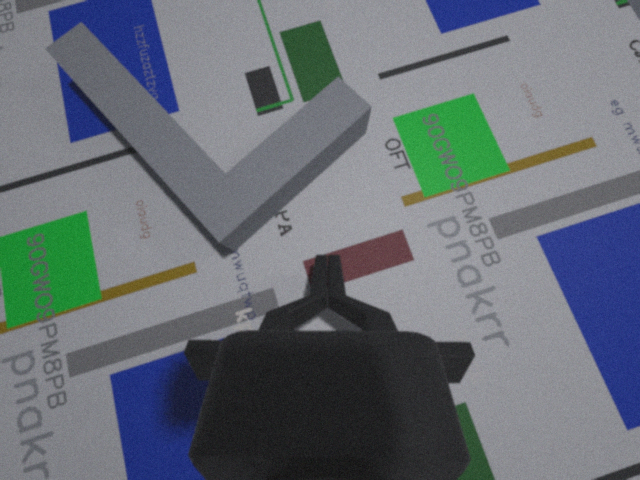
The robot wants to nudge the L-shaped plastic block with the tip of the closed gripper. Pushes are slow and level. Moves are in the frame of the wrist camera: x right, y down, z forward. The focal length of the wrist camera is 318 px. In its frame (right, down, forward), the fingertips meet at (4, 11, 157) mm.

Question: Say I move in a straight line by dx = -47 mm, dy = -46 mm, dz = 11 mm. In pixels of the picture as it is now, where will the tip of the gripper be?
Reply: (238, 172)

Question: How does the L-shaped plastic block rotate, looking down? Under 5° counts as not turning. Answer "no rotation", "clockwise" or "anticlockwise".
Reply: no rotation

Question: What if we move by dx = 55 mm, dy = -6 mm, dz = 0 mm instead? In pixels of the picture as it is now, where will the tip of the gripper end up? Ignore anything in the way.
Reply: (439, 249)

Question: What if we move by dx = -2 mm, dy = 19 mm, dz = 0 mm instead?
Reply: (324, 300)
